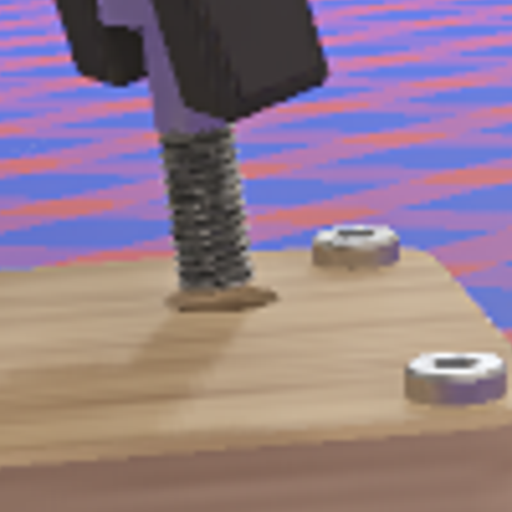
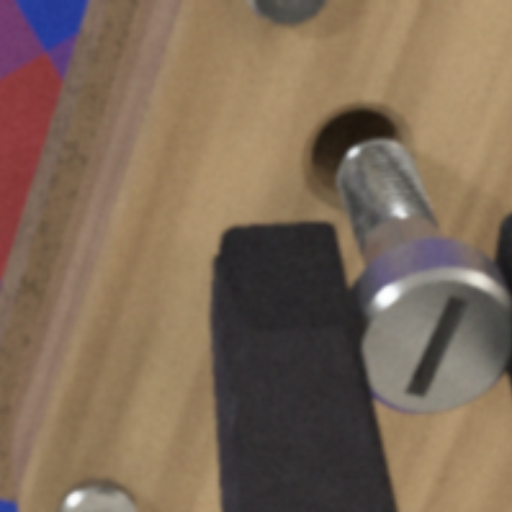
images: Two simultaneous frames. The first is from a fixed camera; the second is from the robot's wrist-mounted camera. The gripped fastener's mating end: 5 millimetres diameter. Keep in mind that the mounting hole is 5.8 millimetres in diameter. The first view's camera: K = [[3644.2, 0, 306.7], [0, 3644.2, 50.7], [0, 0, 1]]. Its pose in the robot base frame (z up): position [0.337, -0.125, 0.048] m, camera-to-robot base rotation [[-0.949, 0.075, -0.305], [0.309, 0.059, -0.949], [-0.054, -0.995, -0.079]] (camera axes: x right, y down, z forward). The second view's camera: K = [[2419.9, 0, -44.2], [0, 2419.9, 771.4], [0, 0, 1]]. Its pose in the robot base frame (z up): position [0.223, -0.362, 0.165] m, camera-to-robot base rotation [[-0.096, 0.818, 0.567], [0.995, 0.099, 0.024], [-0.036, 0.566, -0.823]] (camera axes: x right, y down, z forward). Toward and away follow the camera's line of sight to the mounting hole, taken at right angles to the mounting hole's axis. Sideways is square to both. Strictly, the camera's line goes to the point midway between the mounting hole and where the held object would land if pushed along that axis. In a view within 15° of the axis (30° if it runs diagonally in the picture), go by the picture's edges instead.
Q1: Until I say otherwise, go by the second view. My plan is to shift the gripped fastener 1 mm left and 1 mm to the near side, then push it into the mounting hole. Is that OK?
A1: Not yet. Swing the gripped fastener's rear end 3° right and 4° to the near side, pivoting on its tip. Then make that move, and push it straight in.
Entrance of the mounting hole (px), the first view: (221, 299)
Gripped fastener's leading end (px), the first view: (216, 283)
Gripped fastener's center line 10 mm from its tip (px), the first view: (194, 123)
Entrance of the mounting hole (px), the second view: (358, 157)
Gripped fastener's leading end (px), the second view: (375, 174)
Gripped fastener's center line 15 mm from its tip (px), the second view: (418, 294)
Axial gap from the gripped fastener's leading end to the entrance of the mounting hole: 1 mm
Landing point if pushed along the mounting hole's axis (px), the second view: (372, 166)
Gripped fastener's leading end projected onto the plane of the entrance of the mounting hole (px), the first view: (217, 303)
